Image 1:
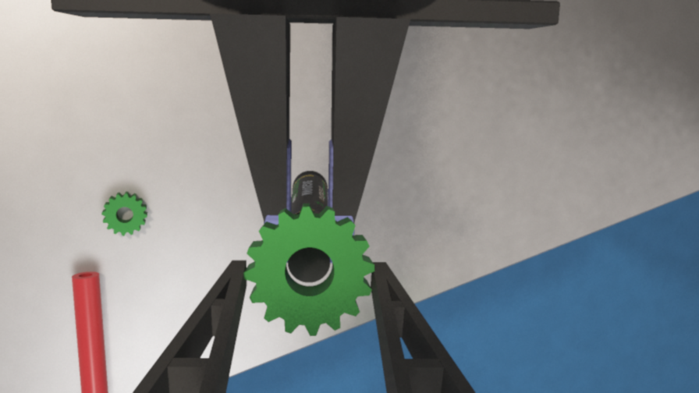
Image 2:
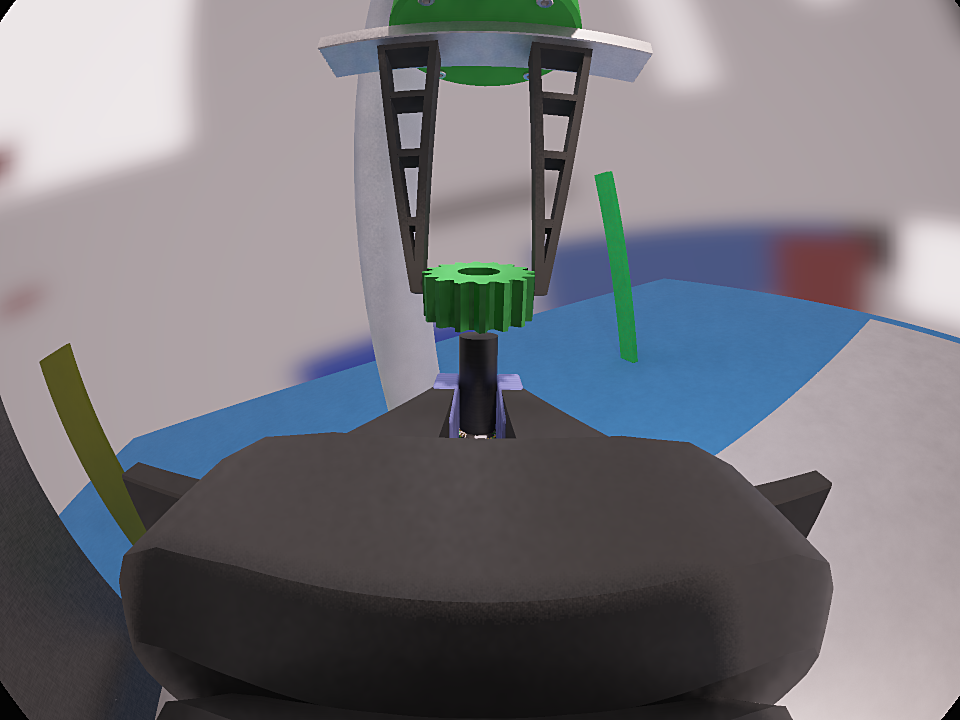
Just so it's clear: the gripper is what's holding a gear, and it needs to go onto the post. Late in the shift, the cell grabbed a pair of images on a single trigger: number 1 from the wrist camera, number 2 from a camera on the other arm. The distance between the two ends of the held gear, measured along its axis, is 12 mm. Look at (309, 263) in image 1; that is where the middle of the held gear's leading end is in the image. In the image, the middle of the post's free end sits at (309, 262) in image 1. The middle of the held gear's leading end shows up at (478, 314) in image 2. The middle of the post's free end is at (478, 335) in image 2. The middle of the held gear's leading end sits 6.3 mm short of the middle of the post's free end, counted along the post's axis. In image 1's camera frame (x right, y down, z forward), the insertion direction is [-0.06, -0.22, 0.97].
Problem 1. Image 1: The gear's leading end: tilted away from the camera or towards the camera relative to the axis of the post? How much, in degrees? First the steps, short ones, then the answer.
Leading end at (309, 263)
10 mm back along its center line: (309, 270)
If it were straight, that would be at (309, 277)
The difference has a component of 6.9 px towards the camera
At about 4.14 px/mm, that's 6.9 / 4.14 = 1.7 mm
Its tail end leans asin(1.7 / 10) = 10° that way, so its leading end points away from the camera
Answer: Away, 10 degrees
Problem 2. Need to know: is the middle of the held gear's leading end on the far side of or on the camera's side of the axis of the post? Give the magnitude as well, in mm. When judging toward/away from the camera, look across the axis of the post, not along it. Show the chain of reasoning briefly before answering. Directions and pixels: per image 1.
Image 1: leading end at (309, 263), post at (309, 262)
Image 2: leading end at (478, 314), post at (478, 335)
Let g be the gap along the axis, d the offset away from image 1's camera, and s the offset to the right in image 1
s ≈ 0.1 mm
In image 1 it looks 0.2 mm out along the axis: 0.32 g + 0.95 d = 0.2
In image 2 it looks 5.8 mm out along the axis: 0.98 g + 0.2 d = 5.8
Solving: g = 6.3 mm, d = -1.9 mm
Answer: Camera's side, 1.9 mm
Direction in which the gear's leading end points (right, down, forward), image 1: [-0.07, -0.05, 1.00]
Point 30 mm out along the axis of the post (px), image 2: (480, 226)
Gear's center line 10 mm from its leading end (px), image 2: (478, 278)
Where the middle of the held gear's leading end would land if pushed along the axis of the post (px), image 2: (478, 336)
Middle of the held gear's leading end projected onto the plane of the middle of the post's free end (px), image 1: (309, 255)
